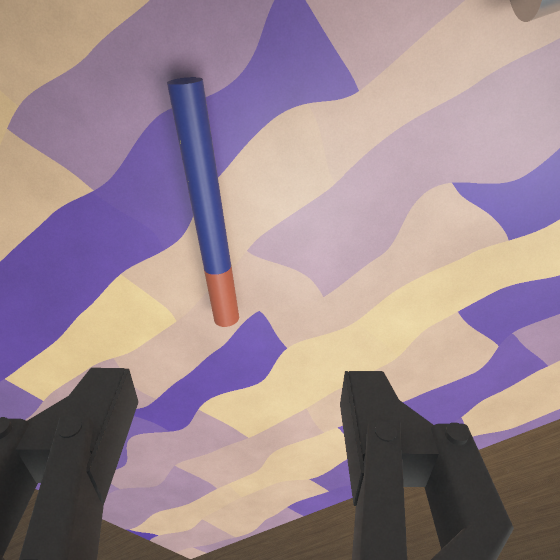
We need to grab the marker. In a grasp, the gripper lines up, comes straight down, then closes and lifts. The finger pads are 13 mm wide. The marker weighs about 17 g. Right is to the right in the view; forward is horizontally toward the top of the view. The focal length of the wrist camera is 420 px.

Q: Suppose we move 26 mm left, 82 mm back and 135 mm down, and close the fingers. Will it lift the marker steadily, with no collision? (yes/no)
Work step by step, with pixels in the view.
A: Open fingertips: (179, 303) and (264, 304)
Their height above the table: 4 mm
Way in: clear.
The fingers overlap it by 12 mm from their tips.
Width at the pads: 16 mm
Once gripped, the pads press on it head-on.
Weight: about 17 g
Center of mass: (209, 221), 61 mm horizontally from the middle of where it's gripped
The pads can hold that.
Answer: yes

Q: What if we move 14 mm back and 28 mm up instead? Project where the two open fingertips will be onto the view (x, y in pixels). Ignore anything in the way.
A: (110, 526) and (351, 528)

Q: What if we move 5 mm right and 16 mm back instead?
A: (163, 422) and (354, 424)

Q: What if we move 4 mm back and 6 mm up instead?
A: (130, 413) and (343, 415)

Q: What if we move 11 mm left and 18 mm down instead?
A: (115, 336) and (298, 339)
